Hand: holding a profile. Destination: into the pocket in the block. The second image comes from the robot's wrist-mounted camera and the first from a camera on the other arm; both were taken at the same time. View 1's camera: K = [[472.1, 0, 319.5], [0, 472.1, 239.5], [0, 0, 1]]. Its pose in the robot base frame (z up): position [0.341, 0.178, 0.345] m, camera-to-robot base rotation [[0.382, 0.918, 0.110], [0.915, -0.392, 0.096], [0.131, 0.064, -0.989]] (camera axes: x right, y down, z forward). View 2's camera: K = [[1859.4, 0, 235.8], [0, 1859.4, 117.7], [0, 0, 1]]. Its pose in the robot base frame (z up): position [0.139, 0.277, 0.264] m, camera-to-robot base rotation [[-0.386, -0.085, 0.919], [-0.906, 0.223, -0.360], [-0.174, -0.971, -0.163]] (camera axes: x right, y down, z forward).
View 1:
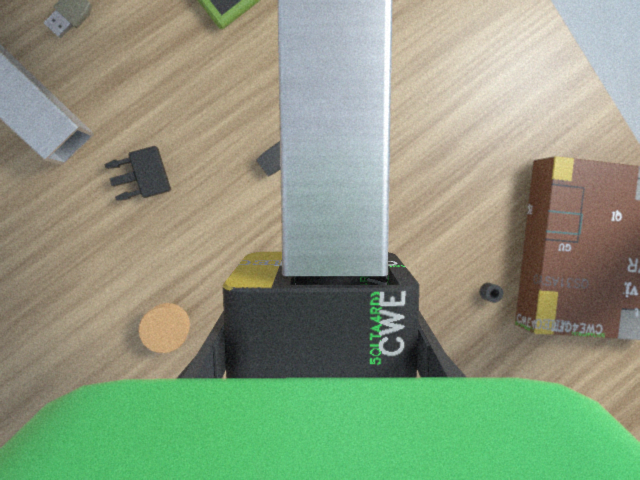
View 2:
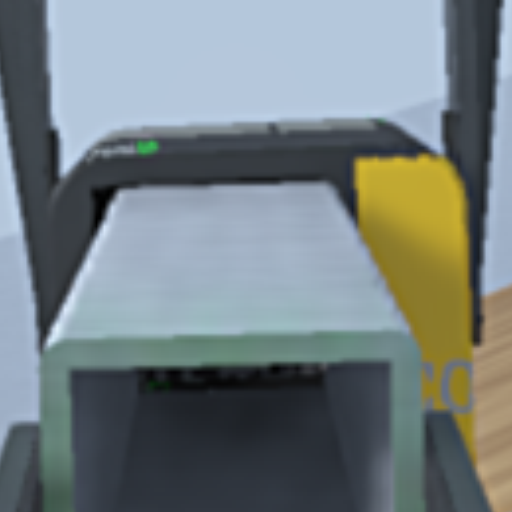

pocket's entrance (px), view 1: (342, 272)
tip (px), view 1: (334, 265)
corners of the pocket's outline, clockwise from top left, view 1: (295, 261), (385, 261), (399, 284), (289, 285)
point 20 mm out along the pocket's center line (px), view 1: (342, 208)
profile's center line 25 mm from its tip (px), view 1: (334, 184)
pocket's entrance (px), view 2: (210, 295)
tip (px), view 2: (229, 297)
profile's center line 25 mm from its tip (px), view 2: (230, 333)
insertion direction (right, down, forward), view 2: [-0.01, -0.06, 1.00]
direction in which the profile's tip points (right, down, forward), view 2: [-0.01, -0.08, 1.00]
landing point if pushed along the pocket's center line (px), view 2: (229, 294)
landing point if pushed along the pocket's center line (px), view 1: (334, 272)
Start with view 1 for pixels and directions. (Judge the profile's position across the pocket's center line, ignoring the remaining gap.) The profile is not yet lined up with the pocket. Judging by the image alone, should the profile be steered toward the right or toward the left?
Toward the right
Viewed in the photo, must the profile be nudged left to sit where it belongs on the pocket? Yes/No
No
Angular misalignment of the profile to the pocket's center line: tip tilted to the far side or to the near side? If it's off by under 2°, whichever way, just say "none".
none
